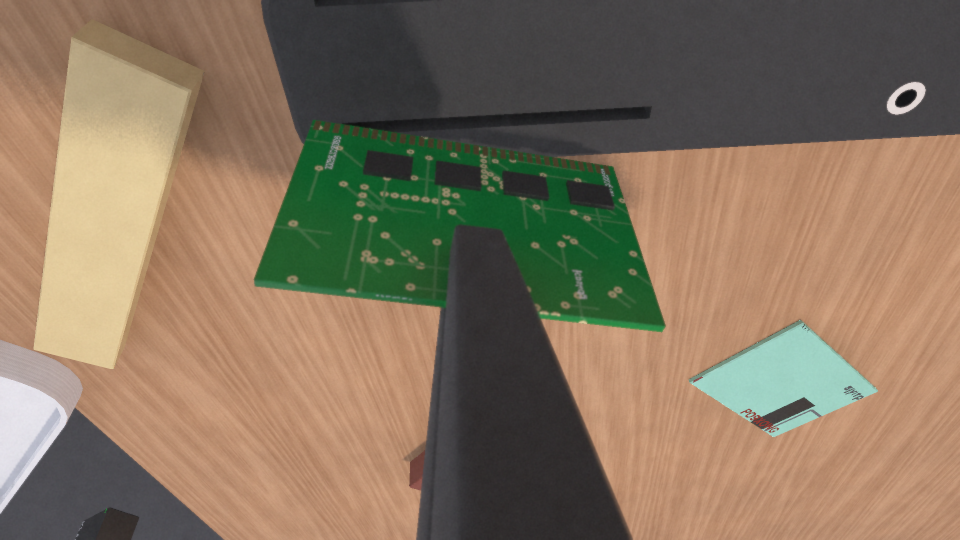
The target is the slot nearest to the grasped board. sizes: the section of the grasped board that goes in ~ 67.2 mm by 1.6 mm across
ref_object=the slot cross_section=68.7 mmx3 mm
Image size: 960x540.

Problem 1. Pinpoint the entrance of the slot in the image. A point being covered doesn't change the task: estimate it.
(497, 120)
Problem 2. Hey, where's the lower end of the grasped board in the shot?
(468, 146)
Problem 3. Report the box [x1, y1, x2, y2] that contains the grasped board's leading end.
[319, 120, 607, 170]
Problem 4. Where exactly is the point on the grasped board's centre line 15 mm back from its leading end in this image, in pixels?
(468, 186)
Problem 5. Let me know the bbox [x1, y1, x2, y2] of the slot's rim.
[341, 106, 651, 135]
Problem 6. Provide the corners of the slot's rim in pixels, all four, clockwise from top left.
(341, 123), (651, 106), (649, 118), (344, 135)
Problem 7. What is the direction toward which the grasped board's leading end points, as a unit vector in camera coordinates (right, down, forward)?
[-0.02, -0.70, 0.72]
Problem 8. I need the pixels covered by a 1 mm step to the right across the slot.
4.5
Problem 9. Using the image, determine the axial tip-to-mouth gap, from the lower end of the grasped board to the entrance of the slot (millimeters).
4.1
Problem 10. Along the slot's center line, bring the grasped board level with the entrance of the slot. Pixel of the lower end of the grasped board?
(467, 136)
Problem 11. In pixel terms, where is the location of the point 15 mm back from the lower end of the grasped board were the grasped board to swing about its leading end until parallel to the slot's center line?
(470, 186)
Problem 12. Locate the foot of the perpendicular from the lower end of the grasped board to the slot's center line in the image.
(498, 130)
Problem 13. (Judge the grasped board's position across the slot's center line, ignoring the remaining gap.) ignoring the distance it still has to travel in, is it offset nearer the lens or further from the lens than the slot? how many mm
further from the lens, 3.3 mm
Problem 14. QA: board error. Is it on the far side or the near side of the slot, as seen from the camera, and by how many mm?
Far side, 3.3 mm
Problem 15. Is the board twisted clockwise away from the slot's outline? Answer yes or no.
Yes
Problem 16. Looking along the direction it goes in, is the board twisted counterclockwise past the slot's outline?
No.
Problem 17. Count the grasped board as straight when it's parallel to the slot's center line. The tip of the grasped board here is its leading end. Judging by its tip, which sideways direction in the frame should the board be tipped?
Left
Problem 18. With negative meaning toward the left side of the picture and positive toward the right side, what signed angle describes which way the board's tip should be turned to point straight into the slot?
-2°
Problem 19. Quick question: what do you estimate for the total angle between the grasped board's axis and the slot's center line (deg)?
2
